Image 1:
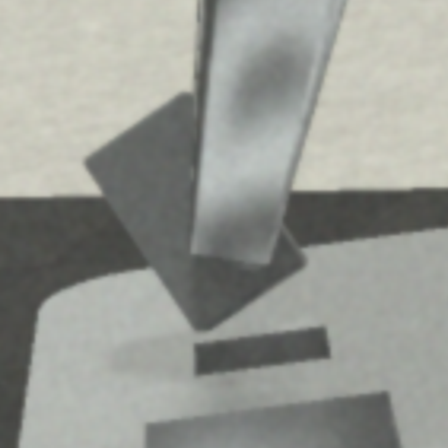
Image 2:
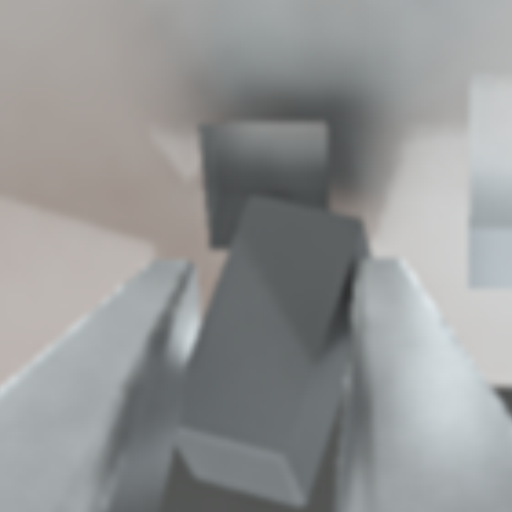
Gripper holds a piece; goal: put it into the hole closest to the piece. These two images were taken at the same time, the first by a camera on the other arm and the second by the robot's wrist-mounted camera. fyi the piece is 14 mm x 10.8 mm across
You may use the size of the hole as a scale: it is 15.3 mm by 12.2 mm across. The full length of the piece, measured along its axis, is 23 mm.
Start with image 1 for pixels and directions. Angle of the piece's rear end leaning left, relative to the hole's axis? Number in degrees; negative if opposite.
26
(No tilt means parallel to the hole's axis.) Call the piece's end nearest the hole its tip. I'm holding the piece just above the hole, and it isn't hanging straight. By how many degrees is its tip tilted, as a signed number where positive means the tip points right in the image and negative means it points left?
26°
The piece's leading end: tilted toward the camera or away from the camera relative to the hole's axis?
toward
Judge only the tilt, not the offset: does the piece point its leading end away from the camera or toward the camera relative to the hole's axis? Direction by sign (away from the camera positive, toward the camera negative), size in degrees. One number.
-19
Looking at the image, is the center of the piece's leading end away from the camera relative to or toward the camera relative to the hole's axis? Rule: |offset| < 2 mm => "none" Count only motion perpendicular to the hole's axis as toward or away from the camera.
toward
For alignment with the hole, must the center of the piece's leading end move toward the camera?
no
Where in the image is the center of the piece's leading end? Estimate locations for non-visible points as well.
(254, 298)
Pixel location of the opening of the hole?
(261, 350)
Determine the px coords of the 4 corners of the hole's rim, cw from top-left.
(193, 343), (325, 325), (331, 358), (194, 376)
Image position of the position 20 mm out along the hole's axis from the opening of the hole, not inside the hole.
(237, 180)
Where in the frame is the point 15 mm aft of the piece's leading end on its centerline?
(179, 186)
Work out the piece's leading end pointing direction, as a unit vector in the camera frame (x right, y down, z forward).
[0.56, 0.83, -0.06]
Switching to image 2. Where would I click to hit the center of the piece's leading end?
(318, 236)
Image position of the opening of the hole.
(266, 187)
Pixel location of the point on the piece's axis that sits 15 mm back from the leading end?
(265, 385)
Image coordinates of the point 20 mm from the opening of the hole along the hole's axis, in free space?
(250, 327)
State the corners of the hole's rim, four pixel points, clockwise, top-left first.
(197, 123), (326, 122), (331, 248), (209, 249)
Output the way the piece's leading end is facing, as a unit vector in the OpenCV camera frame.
[0.28, -0.83, 0.49]
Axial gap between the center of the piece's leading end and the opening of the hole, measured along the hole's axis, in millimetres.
8 mm
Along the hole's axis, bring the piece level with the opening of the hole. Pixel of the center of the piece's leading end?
(321, 185)
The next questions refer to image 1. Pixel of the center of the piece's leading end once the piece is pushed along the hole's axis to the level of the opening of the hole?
(264, 365)
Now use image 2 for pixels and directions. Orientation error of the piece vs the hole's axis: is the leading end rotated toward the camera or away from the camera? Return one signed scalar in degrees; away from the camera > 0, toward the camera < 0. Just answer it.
-29
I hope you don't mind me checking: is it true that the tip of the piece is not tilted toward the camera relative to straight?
No
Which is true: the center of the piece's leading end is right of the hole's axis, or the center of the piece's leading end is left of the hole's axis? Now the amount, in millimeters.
5 mm right
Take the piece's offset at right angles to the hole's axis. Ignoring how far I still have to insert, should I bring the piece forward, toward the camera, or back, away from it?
I should bring it back.
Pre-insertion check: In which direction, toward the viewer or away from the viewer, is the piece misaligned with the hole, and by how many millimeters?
Toward the viewer, 1 mm
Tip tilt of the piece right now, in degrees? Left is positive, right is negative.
-14°
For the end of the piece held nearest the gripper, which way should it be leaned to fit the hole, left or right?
right
